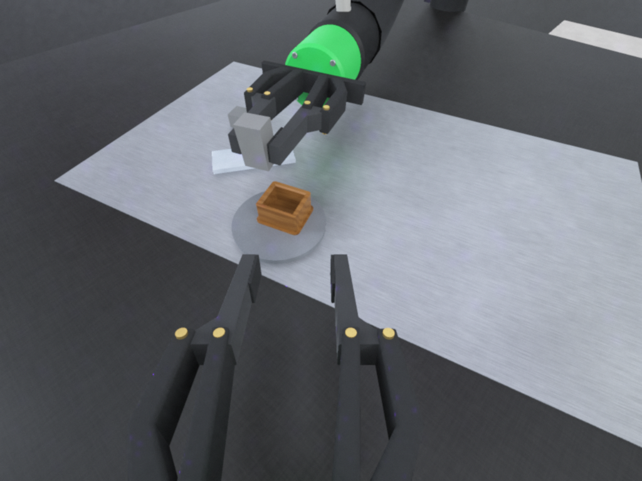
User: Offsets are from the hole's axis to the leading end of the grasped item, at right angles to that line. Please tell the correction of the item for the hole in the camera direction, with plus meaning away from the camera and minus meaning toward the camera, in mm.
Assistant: -9 mm
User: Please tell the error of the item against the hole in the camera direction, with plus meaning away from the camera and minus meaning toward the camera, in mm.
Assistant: +9 mm
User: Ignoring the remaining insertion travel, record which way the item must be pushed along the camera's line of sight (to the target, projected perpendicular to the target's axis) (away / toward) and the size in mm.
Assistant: Toward, 9 mm
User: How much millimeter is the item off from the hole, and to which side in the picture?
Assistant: 12 mm to the left
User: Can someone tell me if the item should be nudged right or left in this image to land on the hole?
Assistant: It should be nudged right.
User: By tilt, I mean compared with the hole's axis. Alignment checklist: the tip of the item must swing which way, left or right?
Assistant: left
